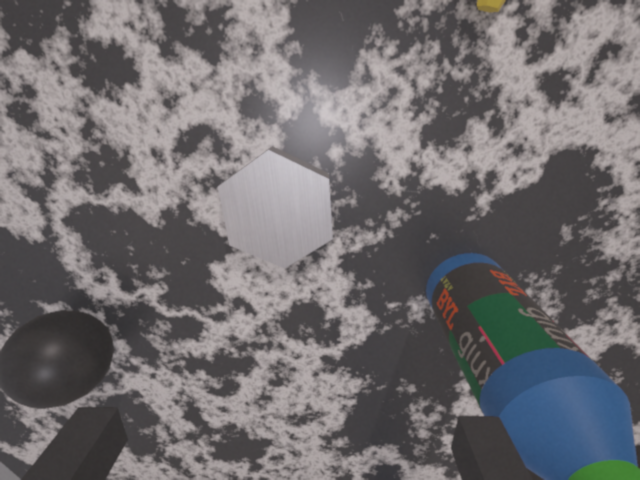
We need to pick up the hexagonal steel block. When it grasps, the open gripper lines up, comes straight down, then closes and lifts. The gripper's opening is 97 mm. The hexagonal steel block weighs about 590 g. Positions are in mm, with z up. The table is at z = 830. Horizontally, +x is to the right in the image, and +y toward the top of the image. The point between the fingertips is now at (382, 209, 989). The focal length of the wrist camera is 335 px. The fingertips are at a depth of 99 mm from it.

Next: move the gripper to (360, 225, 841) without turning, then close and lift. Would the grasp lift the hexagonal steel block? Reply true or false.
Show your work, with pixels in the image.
Open fingertips: (207, 211) and (350, 213)
Their height above the table: 11 mm
Way in: clear.
The fingers overlap it by 6 mm from their tips.
Width at the pads: 72 mm
Once gripped, the pads press on it about 5° from head-on.
Weight: about 590 g
Center of mass: (278, 209), 1 mm horizontally from the middle of where it's gripped
The pads can hold that.
Answer: true

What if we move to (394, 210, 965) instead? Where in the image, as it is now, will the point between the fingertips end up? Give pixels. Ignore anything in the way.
(329, 363)

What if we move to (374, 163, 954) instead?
(284, 426)
